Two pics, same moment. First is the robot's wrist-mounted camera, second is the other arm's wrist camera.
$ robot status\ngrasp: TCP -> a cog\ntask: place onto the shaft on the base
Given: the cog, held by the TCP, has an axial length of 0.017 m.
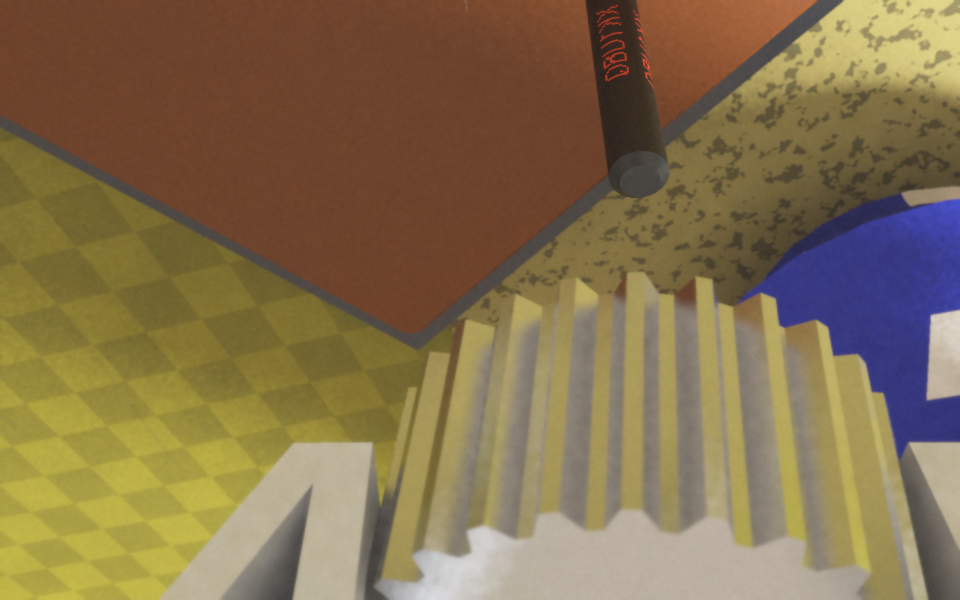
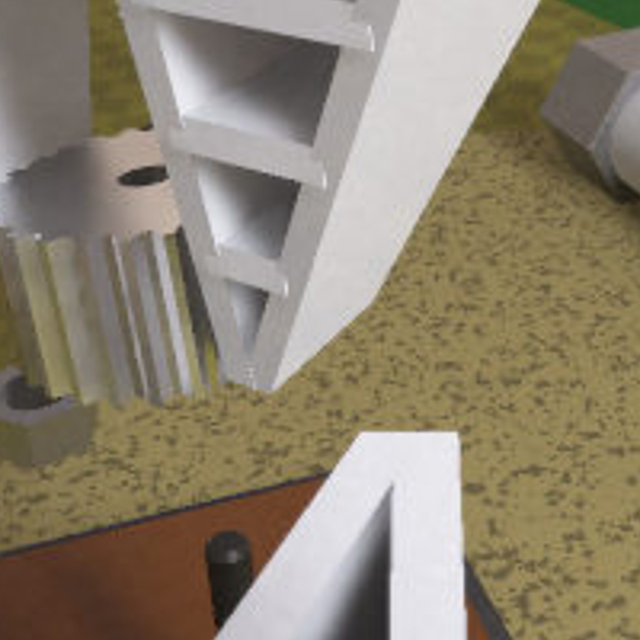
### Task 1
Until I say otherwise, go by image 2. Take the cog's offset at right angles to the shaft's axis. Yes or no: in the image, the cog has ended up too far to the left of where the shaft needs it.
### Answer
Yes

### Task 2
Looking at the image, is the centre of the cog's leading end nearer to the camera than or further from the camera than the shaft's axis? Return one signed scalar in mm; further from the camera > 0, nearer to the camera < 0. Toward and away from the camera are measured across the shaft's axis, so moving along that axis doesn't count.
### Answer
+2.0

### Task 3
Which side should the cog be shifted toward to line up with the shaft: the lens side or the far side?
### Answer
the lens side

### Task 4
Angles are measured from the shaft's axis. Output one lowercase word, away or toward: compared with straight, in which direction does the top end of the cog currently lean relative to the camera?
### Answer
away

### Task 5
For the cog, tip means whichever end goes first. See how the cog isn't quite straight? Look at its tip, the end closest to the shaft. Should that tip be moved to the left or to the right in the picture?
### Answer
Left

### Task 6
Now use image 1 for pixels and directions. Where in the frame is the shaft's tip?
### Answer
(640, 181)

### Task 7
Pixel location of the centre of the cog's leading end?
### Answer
(638, 452)

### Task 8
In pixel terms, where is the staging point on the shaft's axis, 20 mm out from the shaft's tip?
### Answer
(669, 359)

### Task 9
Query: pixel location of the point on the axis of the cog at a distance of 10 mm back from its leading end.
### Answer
(637, 582)

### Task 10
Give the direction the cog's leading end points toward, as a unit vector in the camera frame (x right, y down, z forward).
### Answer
[0.12, -0.68, 0.73]

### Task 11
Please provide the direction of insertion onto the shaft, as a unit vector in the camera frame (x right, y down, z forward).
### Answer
[0.00, -0.72, 0.69]

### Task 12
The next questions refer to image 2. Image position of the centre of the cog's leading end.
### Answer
(175, 326)

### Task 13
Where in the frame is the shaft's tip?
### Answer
(226, 541)

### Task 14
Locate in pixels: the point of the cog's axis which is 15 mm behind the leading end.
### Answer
(149, 190)

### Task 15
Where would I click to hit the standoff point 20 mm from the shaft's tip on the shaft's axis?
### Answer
(208, 398)

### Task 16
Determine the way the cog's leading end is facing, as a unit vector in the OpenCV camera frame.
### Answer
[0.10, 0.91, 0.41]

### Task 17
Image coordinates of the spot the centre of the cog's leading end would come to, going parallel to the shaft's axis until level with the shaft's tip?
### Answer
(204, 532)

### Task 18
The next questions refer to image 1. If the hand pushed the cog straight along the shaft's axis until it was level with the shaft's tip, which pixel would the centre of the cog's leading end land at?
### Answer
(604, 182)
